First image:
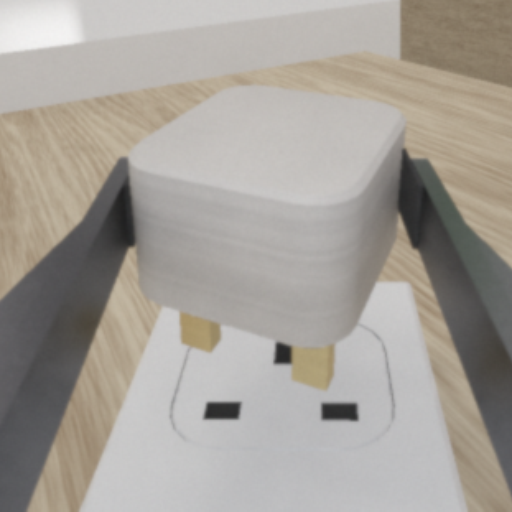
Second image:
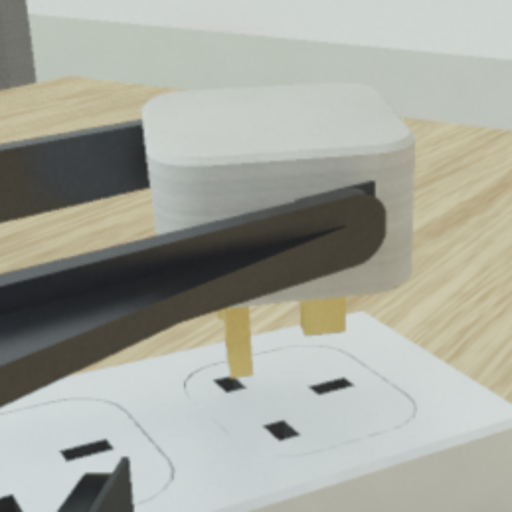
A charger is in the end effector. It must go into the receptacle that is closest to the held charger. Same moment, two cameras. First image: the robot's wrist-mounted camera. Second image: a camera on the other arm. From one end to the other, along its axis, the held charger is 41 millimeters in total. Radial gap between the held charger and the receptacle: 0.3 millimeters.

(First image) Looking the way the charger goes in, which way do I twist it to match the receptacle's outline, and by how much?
Counterclockwise, 20°

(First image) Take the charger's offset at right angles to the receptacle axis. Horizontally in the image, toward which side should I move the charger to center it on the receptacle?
The right.

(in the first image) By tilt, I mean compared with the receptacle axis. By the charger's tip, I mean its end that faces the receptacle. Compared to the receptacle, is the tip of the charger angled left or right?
Left.

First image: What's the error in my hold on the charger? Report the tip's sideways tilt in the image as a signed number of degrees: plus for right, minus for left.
-4°

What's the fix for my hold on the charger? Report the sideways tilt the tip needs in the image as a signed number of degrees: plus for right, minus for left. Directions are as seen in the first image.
4°

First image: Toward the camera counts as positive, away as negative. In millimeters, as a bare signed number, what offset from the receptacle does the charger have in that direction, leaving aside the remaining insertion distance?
2

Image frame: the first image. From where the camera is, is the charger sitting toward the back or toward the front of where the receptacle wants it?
front

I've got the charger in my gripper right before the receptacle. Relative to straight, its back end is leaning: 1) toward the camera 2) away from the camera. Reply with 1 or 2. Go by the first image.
1

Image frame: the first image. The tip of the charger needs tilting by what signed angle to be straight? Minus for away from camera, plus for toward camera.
+4°
